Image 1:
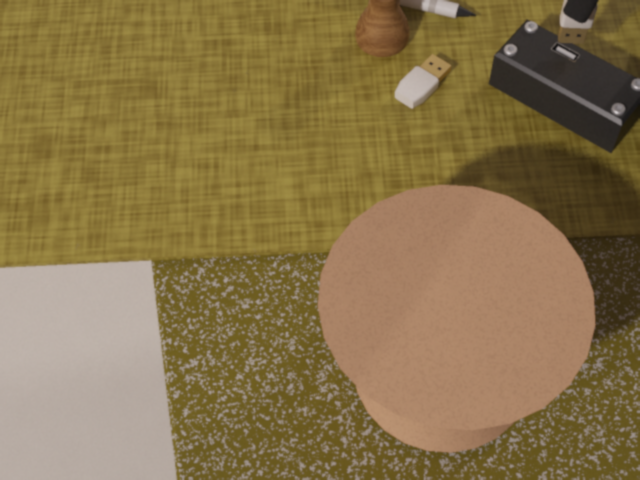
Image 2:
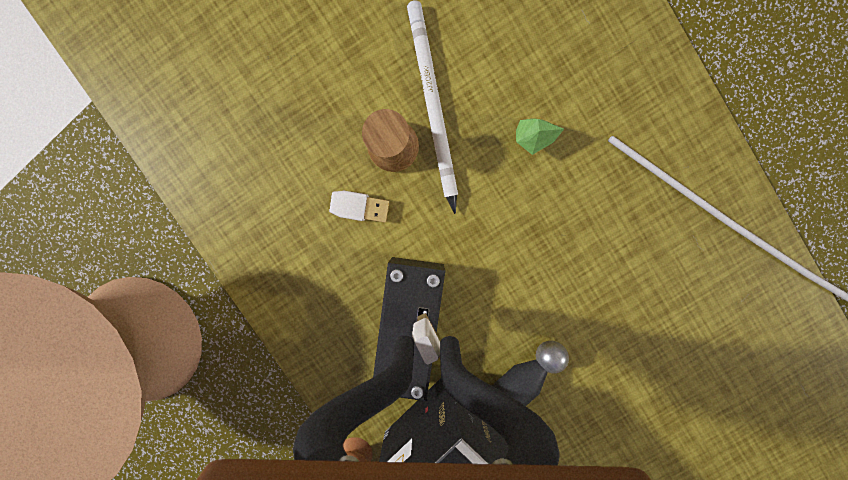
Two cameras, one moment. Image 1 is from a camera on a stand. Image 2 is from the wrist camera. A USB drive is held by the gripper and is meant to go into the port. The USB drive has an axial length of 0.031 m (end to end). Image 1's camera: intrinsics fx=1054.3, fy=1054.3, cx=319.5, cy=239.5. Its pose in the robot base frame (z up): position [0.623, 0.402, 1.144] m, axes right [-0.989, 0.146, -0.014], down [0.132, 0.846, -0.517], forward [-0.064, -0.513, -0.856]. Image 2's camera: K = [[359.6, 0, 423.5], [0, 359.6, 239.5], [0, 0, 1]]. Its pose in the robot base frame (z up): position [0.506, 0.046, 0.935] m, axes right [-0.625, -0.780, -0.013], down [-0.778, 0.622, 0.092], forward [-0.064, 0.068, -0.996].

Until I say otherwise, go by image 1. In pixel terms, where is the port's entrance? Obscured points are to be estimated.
[565, 52]
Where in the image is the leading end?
[570, 39]
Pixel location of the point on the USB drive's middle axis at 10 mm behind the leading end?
[574, 25]
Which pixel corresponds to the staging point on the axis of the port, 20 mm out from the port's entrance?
[573, 23]
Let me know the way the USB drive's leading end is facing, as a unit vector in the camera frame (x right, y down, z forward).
[0.01, 0.52, 0.86]
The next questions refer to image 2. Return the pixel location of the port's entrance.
[422, 320]
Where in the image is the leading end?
[426, 325]
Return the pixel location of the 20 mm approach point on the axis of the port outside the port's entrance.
[421, 334]
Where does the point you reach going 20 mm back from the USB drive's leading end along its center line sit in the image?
[426, 340]
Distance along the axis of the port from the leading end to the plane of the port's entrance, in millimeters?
6 mm
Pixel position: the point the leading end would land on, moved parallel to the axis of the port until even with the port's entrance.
[427, 321]
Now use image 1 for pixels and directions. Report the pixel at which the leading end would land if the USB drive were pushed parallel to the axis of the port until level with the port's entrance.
[568, 48]
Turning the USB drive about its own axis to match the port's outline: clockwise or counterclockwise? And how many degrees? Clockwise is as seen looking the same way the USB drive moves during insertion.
34.1° clockwise
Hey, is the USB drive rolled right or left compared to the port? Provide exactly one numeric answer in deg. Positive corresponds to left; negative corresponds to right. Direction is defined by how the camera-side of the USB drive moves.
-34.1
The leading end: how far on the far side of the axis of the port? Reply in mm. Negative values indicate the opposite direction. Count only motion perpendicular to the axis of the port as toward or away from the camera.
2
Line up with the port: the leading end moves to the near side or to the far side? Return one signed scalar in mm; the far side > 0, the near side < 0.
-2
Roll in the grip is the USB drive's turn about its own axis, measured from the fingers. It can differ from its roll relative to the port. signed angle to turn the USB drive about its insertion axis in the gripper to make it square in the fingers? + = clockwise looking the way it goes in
+27.0°
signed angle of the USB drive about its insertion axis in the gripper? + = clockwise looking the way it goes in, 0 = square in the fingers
-27.0°
